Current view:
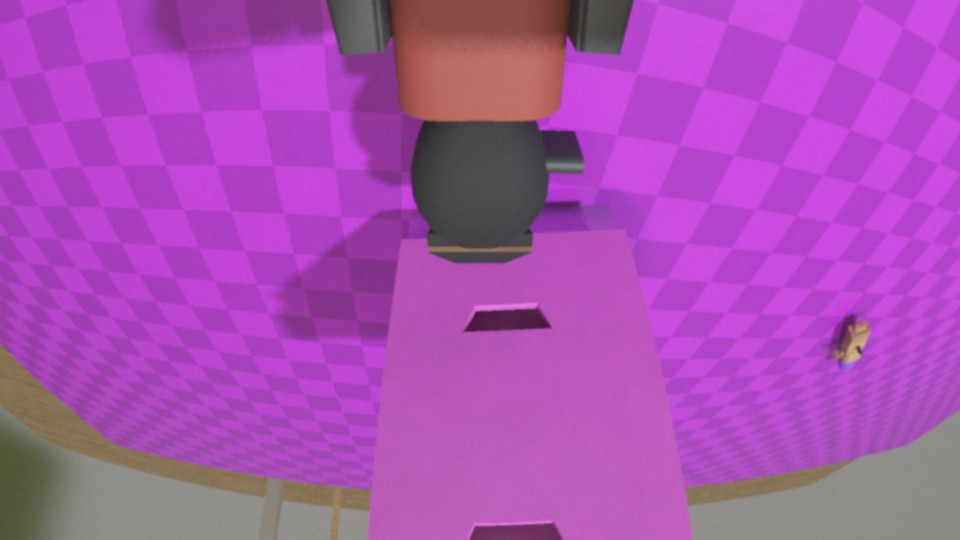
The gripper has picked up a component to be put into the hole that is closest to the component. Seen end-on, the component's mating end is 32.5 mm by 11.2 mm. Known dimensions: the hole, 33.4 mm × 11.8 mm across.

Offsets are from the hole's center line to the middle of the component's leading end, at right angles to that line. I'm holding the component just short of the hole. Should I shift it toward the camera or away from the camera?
I should shift it toward the camera.
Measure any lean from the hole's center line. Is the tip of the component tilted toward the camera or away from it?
toward
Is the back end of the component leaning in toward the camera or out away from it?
away
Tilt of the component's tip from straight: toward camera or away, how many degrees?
Toward, 4°
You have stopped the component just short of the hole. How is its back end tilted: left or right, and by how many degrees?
Right, 4°
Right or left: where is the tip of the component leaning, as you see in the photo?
left
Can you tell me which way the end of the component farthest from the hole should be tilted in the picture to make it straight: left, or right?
Left
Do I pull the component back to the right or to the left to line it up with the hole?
right
